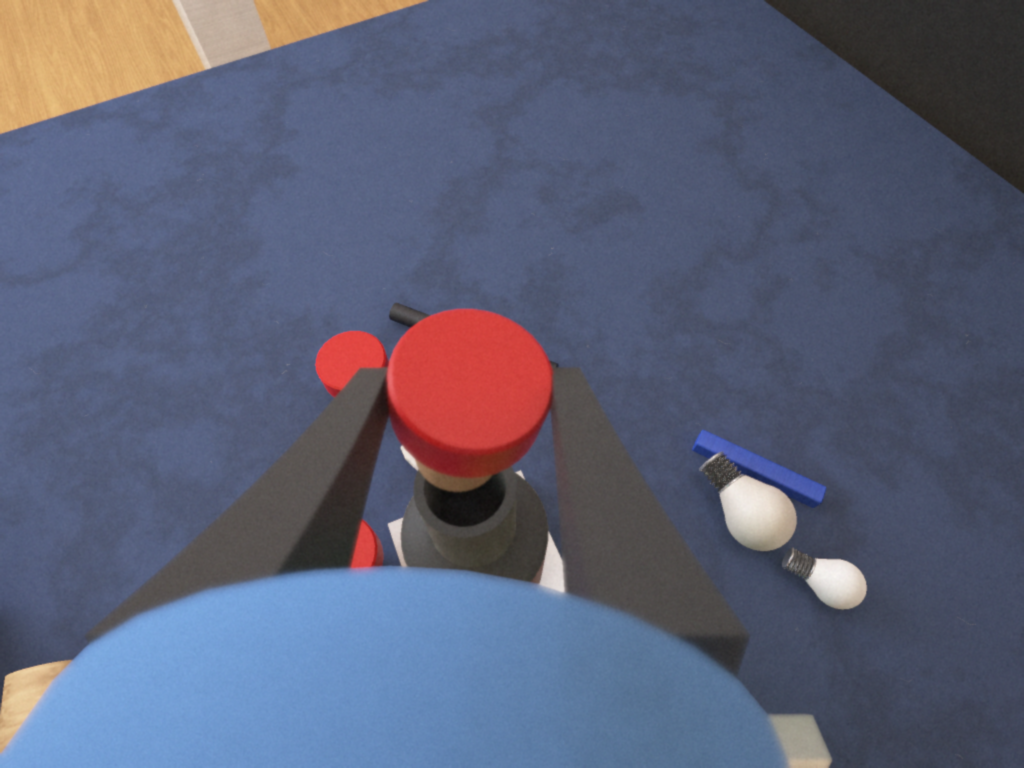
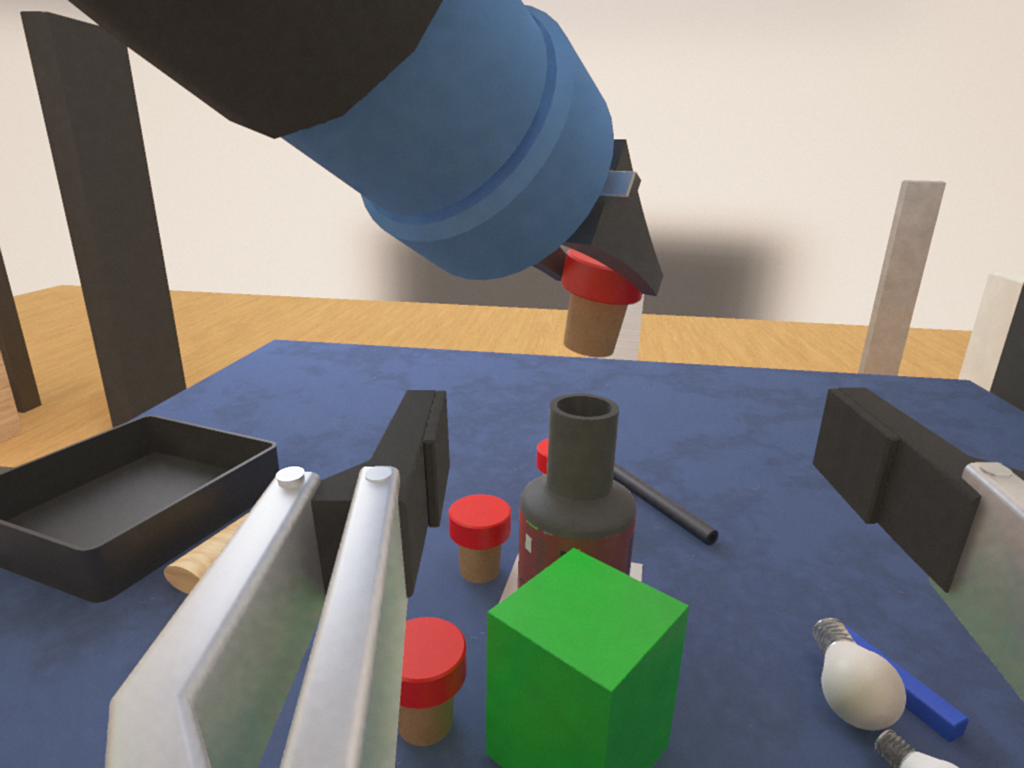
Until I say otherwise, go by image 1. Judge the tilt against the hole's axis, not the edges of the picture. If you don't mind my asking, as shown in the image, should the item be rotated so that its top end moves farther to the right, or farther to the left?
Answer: Its top end should move 9° farther to the left.

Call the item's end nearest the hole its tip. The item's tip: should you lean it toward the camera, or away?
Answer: toward

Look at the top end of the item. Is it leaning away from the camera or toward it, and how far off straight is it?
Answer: Toward the camera, 2 degrees

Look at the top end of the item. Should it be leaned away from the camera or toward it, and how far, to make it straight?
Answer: Away from the camera, 2 degrees
